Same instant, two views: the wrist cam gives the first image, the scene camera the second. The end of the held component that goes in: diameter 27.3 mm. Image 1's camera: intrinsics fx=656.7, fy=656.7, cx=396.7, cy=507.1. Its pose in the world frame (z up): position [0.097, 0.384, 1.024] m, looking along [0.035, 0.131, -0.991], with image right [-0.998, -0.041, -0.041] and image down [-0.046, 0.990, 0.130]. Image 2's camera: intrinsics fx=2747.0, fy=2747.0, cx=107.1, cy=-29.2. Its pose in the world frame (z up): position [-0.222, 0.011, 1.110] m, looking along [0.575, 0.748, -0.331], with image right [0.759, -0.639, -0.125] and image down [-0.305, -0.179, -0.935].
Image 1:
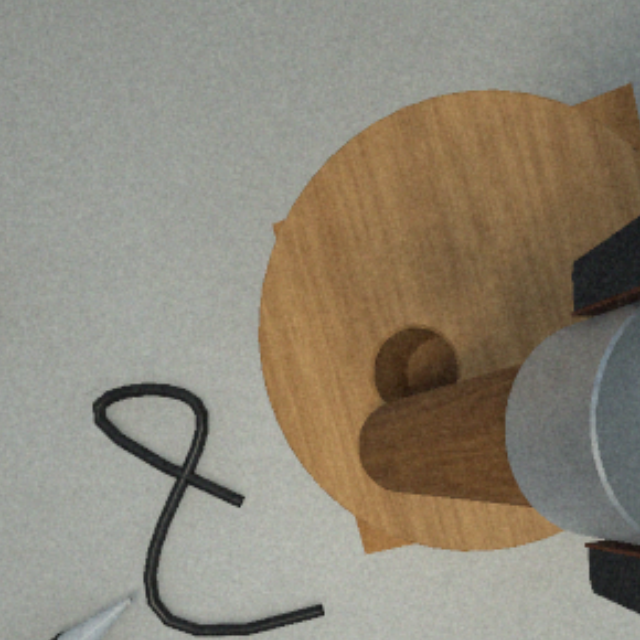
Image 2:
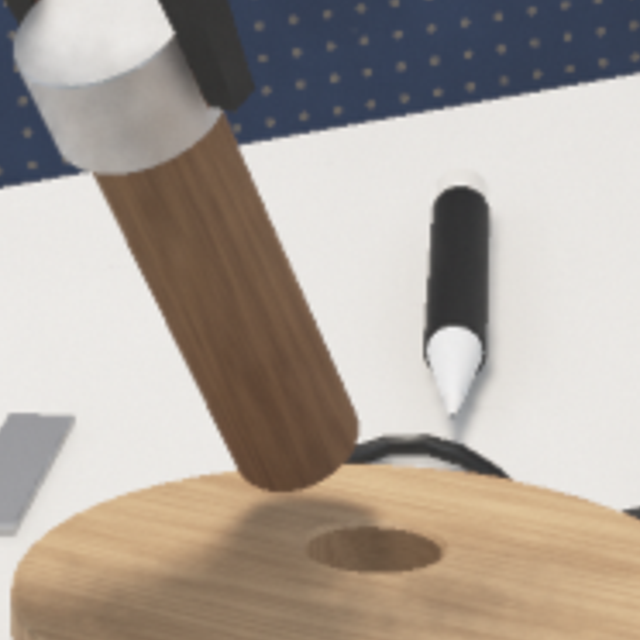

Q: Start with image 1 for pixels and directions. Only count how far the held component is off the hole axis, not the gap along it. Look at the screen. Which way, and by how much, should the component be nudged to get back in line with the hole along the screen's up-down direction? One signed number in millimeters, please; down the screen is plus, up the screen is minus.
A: -21.9 mm
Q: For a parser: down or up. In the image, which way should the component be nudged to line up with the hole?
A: up
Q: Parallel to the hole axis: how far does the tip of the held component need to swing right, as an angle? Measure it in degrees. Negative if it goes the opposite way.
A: 33
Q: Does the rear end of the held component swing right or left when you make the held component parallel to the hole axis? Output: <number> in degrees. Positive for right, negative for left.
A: -33
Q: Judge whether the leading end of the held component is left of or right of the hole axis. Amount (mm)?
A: right, 0.2 mm
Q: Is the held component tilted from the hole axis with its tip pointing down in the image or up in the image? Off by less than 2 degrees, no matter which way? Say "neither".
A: down
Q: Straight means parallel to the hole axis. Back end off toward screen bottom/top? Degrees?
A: Toward screen top, 7°
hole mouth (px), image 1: [414, 372]
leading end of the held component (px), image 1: [402, 446]
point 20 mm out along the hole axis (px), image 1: [398, 371]
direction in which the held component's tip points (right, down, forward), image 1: [-0.33, -0.06, 0.94]
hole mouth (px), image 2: [373, 545]
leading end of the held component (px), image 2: [296, 439]
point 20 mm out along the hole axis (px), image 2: [374, 450]
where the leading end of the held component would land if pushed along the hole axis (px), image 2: [295, 517]
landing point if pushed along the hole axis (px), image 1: [414, 441]
